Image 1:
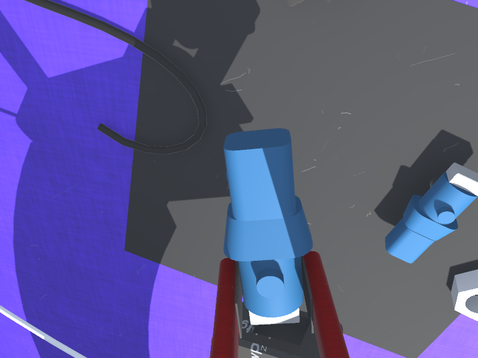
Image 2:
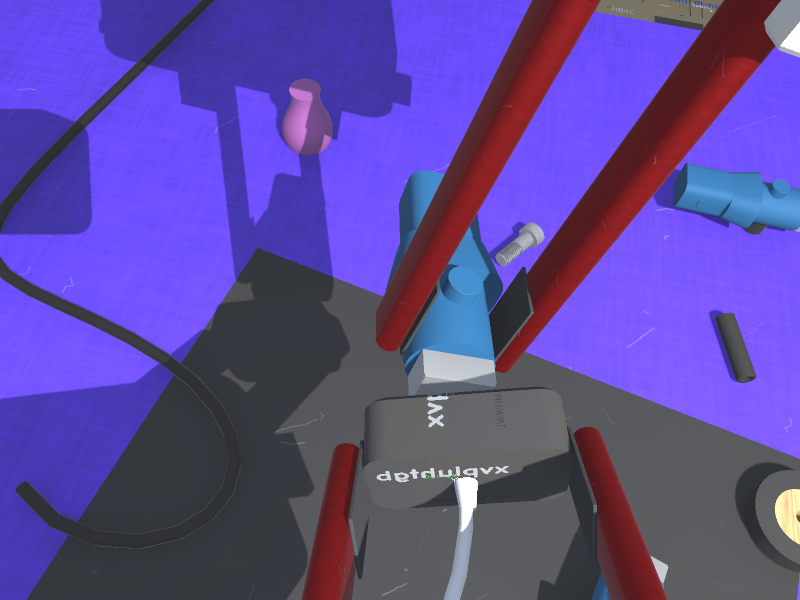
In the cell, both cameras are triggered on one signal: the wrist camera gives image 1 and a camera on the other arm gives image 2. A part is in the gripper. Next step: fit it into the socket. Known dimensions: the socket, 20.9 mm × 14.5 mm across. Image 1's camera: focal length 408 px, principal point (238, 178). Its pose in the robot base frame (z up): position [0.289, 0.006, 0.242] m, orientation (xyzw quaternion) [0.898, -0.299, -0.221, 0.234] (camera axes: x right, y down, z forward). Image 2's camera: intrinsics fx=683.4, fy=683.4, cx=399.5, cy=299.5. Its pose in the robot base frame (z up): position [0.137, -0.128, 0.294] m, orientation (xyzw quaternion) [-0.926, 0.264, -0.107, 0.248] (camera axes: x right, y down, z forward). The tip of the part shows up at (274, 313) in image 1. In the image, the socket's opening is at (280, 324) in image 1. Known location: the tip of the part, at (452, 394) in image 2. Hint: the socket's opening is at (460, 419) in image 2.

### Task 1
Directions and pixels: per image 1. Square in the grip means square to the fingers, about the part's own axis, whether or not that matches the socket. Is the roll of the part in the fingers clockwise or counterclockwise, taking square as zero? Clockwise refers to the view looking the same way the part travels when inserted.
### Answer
Clockwise
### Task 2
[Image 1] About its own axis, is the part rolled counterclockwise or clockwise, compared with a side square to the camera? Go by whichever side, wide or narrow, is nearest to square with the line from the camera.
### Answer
Clockwise
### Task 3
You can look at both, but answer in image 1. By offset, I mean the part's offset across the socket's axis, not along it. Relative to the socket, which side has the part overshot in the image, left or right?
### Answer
Left
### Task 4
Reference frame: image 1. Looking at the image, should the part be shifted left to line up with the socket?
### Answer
No
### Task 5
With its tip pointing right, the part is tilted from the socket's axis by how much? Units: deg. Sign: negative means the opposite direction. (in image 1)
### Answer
0.4
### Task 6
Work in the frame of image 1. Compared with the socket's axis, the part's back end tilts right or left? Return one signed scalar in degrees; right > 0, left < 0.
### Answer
-0.4
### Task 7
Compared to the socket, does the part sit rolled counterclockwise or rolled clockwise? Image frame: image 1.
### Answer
Counterclockwise
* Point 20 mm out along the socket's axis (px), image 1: (277, 283)
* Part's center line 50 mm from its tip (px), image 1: (263, 198)
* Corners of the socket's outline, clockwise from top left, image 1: (263, 306), (311, 318), (299, 345), (248, 331)
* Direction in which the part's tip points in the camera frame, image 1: [0.11, 0.91, 0.40]
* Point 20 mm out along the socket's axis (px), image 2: (455, 350)
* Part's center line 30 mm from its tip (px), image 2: (444, 299)
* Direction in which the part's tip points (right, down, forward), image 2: [0.02, 0.77, -0.64]
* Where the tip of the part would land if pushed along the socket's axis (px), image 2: (454, 417)
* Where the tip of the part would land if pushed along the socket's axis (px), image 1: (276, 325)
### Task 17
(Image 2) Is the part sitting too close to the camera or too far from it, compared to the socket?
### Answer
Too close
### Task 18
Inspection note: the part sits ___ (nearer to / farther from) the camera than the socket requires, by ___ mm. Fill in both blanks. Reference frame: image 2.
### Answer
Nearer to, 1.0 mm
